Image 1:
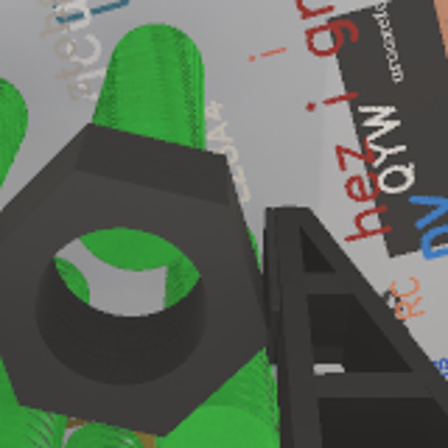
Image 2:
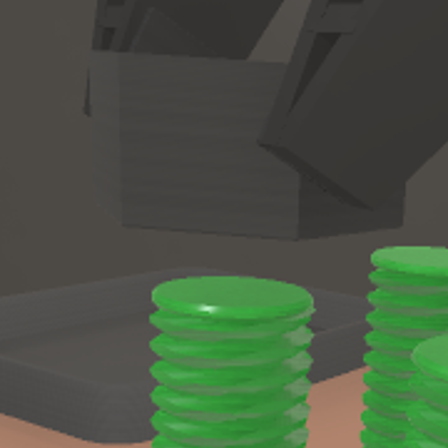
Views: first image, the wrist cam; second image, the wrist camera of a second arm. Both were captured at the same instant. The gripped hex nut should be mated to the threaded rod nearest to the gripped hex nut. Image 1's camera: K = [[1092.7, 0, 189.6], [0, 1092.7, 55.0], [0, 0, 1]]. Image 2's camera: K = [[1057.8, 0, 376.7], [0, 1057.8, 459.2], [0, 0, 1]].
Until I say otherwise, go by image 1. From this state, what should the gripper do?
Move the gripped hex nut 1.3 mm towards the camera. Then slide it straight on.
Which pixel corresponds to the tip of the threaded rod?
x=137, y=211
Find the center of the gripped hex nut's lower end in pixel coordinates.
x=129, y=246
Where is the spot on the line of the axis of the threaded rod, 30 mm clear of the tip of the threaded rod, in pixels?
x=123, y=316
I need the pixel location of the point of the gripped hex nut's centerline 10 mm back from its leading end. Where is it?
x=124, y=281
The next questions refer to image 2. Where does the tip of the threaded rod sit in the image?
x=233, y=291
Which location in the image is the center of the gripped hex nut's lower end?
x=245, y=215
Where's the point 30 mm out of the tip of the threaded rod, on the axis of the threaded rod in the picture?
x=237, y=20
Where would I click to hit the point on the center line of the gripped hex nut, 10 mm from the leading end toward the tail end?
x=247, y=126
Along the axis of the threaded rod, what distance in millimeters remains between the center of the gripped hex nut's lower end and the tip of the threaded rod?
8.9 mm
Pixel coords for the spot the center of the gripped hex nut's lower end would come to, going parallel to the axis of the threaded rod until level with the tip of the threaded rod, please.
x=244, y=291
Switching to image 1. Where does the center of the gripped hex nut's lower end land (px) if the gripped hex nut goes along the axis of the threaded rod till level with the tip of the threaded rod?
x=133, y=219
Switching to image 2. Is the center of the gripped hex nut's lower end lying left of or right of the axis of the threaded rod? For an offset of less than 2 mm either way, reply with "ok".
ok
